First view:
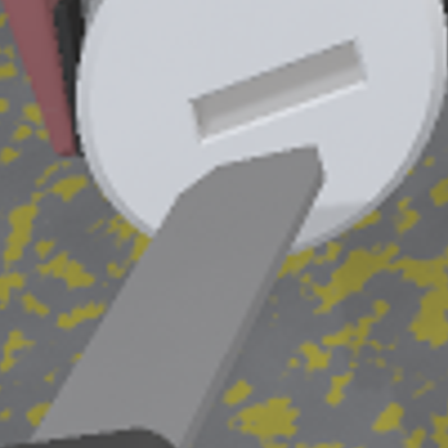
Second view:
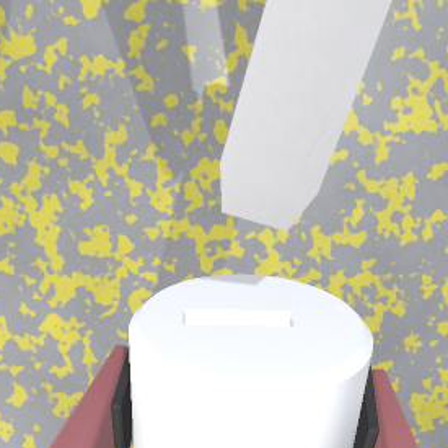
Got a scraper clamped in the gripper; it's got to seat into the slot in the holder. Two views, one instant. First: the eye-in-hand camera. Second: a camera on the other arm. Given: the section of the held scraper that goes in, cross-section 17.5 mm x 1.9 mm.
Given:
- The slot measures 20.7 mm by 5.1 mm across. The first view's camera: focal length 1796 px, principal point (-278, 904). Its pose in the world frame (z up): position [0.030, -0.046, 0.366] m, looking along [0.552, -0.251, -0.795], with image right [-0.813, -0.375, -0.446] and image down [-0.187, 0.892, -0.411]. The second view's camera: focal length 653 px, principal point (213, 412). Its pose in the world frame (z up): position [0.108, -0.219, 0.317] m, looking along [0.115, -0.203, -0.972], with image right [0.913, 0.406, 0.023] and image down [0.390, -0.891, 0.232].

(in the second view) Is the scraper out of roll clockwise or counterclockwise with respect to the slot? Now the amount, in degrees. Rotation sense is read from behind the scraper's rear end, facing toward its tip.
clockwise, 2.3°
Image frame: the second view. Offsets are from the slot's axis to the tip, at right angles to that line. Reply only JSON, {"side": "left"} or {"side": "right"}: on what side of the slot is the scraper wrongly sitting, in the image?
{"side": "right"}
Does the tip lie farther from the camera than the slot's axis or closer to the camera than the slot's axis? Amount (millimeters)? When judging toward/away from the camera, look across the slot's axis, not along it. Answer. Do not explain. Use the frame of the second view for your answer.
farther, 0.8 mm
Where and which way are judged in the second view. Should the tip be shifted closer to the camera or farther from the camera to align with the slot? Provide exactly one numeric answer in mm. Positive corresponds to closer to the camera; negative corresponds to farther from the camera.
+0.8
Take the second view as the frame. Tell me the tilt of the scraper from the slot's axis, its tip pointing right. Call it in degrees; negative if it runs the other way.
-14.2
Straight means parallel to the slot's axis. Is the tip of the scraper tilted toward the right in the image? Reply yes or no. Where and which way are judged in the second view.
no
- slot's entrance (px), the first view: (276, 93)
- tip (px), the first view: (266, 158)
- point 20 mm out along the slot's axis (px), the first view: (278, 152)
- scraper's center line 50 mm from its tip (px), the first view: (152, 363)
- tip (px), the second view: (254, 220)
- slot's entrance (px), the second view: (239, 317)
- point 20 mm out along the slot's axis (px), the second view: (246, 214)
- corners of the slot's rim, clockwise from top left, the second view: (185, 310), (291, 312), (294, 324), (185, 322)
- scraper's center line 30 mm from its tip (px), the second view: (317, 33)
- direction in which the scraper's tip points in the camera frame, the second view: [-0.28, 0.77, 0.57]
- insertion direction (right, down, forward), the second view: [-0.04, 0.82, 0.58]
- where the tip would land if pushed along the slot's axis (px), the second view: (247, 316)
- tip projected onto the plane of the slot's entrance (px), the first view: (264, 103)
